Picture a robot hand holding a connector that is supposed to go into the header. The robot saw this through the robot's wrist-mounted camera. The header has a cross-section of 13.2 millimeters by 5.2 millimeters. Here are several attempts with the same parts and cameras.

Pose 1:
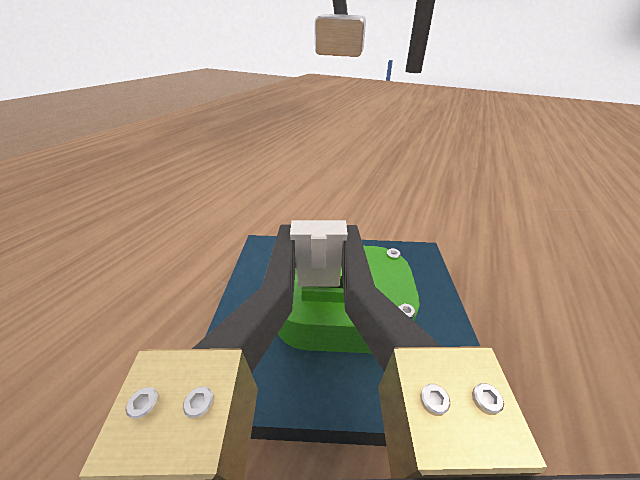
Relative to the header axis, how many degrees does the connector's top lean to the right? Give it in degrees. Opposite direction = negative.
0.0
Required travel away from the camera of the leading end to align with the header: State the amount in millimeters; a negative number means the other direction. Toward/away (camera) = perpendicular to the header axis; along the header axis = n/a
0
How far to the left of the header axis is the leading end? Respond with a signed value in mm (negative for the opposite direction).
3
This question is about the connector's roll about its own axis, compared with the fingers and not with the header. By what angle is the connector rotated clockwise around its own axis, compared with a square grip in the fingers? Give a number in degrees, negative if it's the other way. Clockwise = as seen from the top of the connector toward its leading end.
0.0
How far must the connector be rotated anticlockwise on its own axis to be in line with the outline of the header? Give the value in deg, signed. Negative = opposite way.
-3.4
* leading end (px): [318, 280]
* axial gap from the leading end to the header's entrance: 0 mm

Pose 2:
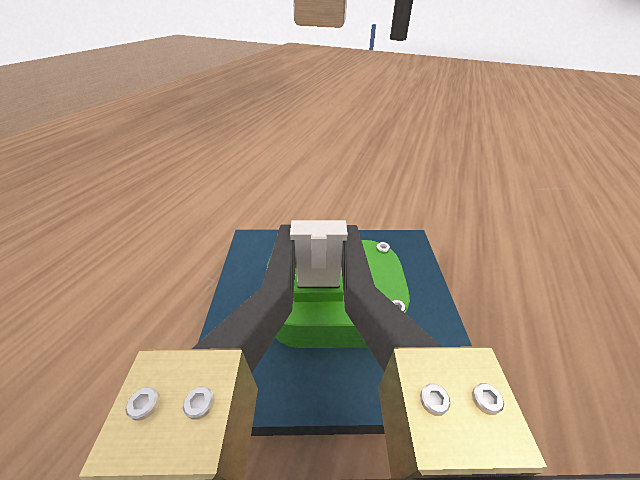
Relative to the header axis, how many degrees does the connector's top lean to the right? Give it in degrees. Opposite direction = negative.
0.0
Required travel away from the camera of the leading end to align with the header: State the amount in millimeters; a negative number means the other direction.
0
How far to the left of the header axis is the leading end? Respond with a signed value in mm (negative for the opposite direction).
0
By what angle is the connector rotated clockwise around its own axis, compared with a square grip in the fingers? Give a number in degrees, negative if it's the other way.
0.0
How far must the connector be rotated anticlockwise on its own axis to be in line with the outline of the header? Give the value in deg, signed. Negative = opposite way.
0.0
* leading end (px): [318, 280]
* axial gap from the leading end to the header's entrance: 1 mm

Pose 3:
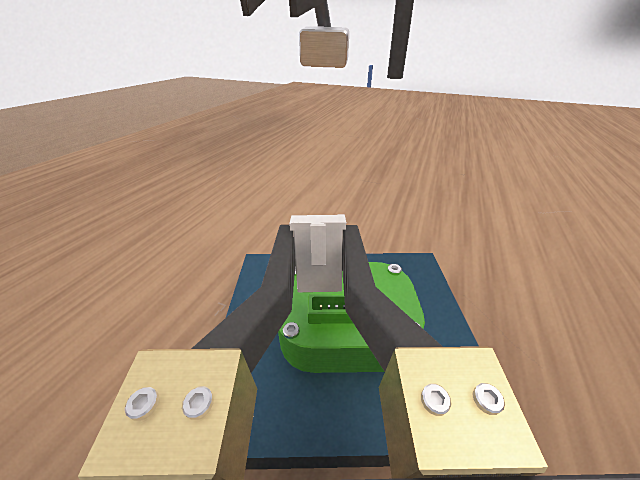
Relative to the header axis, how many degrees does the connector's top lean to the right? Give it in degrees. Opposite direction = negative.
-1.3
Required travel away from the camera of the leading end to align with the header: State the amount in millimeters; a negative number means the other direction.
0
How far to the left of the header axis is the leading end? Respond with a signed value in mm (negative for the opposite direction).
4
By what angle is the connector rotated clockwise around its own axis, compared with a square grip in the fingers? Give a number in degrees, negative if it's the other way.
0.2
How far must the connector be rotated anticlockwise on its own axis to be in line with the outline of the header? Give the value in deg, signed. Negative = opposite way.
0.0
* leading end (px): [319, 287]
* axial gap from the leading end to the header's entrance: 7 mm

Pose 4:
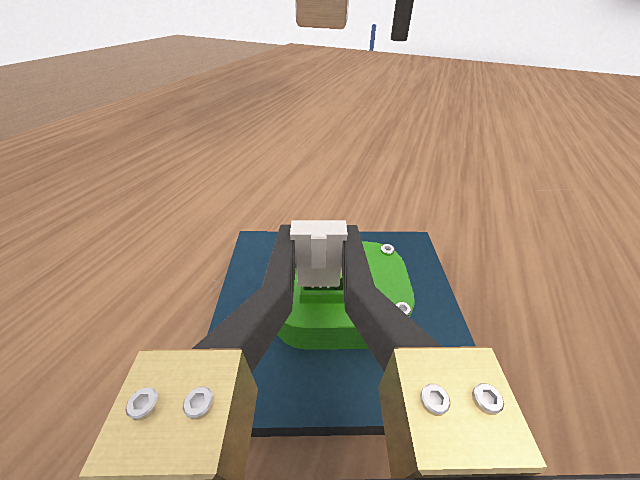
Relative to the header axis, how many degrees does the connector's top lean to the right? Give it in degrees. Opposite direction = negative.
0.0
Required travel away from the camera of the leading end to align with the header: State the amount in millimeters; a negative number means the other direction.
0
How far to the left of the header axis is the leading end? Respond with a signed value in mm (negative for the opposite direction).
2
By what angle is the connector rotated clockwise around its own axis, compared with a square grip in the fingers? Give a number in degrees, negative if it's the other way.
0.0
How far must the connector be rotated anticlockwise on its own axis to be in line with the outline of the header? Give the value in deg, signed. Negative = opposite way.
0.0
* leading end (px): [318, 280]
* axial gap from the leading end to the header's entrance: 2 mm

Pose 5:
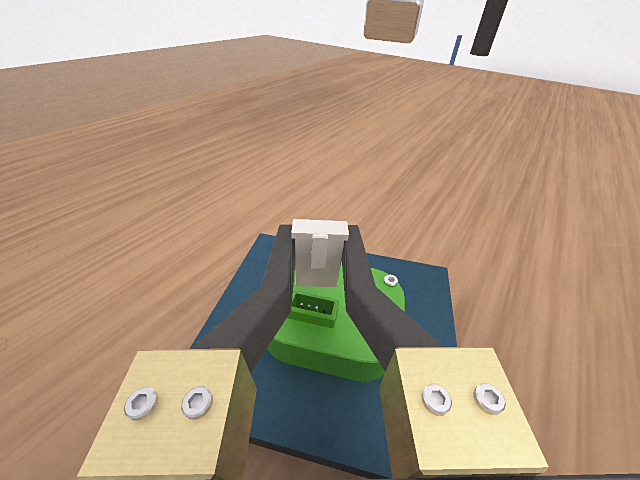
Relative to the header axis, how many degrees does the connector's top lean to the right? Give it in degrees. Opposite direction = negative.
1.9
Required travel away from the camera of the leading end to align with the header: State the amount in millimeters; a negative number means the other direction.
-4
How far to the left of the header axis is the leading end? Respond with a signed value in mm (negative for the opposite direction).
-1
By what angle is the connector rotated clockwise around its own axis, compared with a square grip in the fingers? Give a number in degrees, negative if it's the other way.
0.0
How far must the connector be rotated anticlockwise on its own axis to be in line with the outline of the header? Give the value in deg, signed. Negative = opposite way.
-13.9
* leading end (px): [316, 280]
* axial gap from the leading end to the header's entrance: 7 mm

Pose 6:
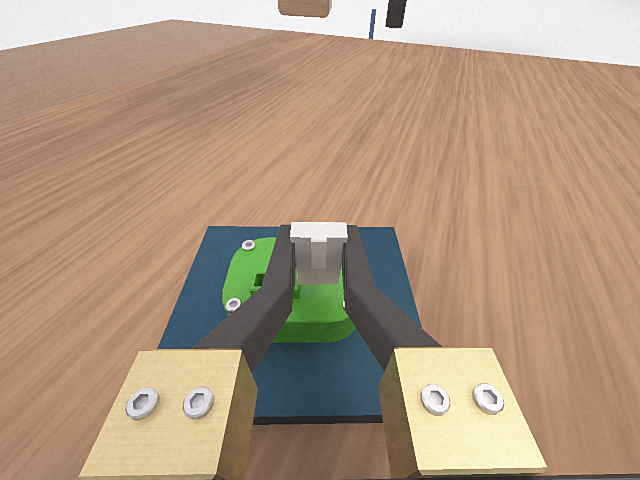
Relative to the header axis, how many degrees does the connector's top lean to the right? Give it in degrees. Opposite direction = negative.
-0.2
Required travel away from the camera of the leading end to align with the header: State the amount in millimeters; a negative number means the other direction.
3
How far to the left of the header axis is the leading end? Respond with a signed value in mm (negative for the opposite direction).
-14
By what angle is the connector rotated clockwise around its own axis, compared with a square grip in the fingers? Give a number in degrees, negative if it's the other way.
0.0
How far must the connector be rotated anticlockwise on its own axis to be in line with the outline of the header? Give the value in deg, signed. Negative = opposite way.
0.0
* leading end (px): [318, 278]
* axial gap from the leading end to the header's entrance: 3 mm

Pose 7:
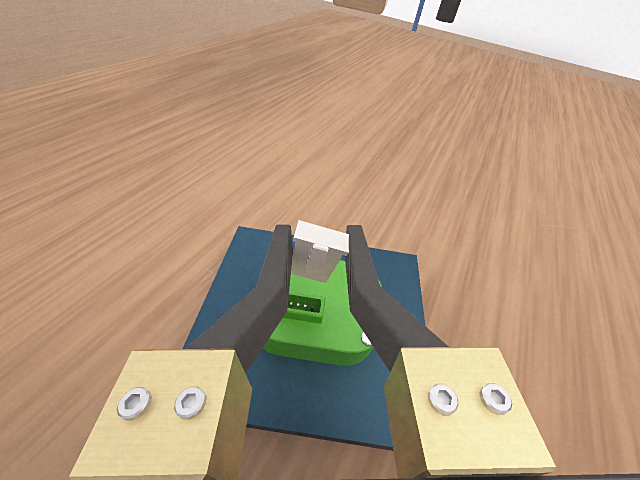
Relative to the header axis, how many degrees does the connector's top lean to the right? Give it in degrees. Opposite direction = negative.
7.4
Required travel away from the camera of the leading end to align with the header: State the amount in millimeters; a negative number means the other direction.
-5
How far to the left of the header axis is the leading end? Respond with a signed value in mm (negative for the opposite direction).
-1
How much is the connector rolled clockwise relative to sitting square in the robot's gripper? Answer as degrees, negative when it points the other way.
10.8
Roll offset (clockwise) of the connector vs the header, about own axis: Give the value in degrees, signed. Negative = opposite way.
1.8
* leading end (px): [308, 271]
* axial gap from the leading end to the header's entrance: 12 mm

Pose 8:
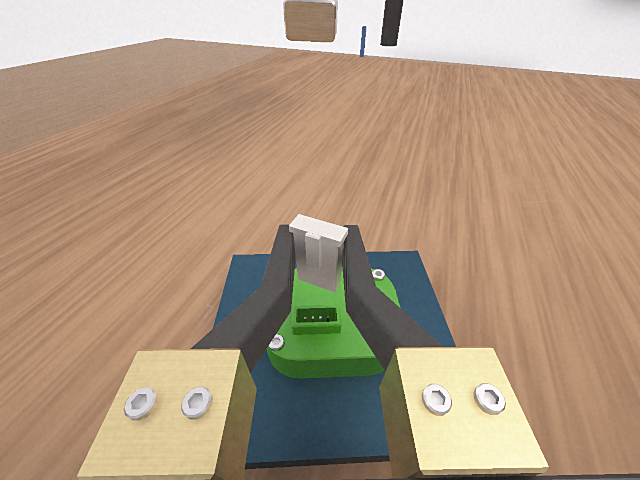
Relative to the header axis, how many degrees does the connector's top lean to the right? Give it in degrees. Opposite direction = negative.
-0.5
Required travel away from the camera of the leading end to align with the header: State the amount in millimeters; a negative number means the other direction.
-6
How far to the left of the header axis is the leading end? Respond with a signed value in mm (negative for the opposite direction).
-1
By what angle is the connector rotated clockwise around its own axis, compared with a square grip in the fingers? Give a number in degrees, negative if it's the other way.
24.8
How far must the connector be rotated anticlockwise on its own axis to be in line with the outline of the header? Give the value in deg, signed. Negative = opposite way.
26.4
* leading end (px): [319, 280]
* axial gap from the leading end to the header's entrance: 11 mm
